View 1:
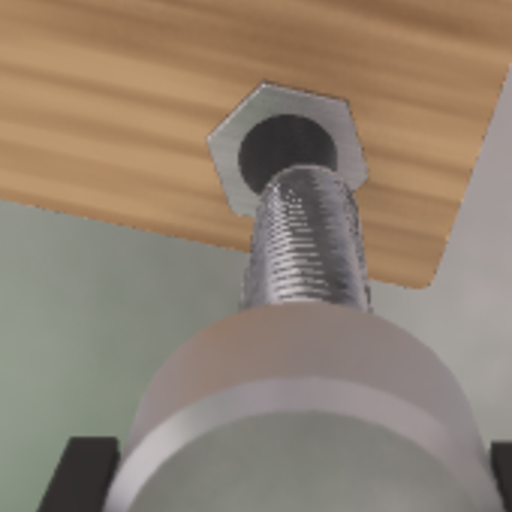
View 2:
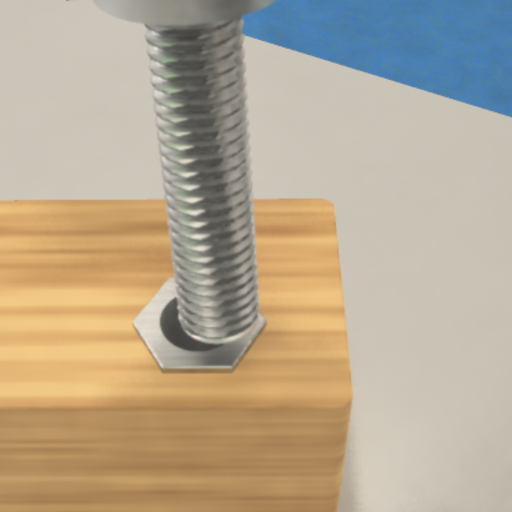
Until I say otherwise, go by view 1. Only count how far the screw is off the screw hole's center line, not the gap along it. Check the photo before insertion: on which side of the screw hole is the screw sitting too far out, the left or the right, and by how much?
The right, 4.0 mm
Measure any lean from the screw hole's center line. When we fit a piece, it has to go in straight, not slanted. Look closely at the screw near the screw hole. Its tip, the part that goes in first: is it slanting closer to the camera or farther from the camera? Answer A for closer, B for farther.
B
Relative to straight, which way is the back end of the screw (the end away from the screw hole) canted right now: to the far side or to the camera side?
Camera side
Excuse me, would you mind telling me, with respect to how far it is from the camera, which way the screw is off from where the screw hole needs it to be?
Too far from the camera
